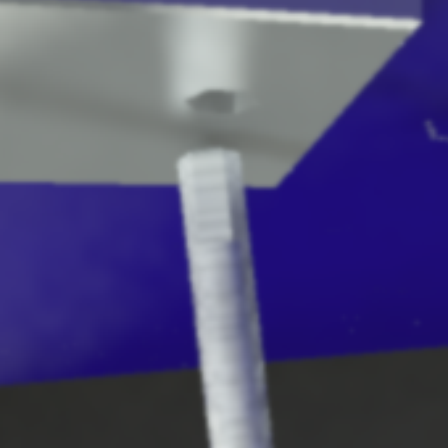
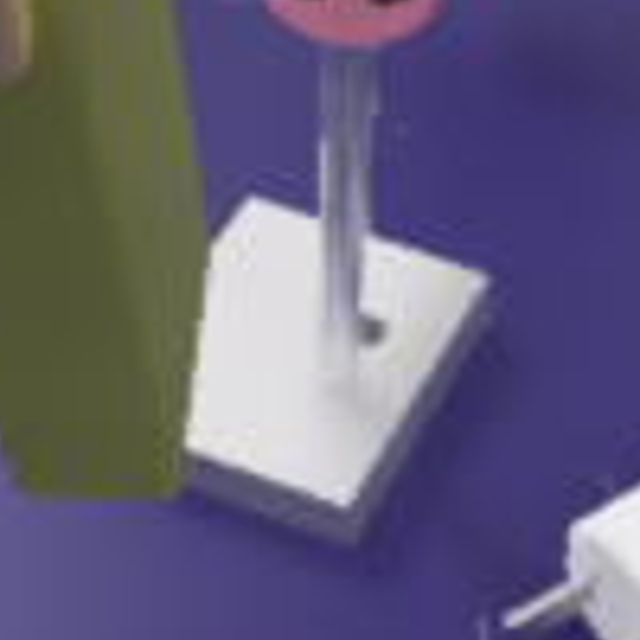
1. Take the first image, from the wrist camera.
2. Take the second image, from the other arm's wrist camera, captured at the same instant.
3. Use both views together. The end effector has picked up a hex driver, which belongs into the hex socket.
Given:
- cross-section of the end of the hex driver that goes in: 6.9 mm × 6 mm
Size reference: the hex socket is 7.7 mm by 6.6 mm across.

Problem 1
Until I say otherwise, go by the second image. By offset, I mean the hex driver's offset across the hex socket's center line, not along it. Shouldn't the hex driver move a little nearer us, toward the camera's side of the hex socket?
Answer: No

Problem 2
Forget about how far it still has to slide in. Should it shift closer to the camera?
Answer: No

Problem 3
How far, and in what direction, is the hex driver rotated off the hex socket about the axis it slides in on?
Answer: 13.9 degrees counterclockwise

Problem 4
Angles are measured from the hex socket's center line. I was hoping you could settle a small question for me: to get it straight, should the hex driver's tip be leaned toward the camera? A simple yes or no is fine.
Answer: Yes

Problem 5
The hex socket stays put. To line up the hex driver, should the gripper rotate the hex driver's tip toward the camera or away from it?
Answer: Rotate the tip 4.0° toward the camera.

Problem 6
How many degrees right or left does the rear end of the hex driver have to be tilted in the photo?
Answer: 3.2° left.

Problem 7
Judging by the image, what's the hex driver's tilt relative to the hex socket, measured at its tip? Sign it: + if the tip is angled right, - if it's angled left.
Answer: -3.2°

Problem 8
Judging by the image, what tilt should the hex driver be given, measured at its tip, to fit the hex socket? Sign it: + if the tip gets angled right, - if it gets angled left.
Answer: 3.2°

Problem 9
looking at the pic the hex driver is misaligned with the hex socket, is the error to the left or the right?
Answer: to the left
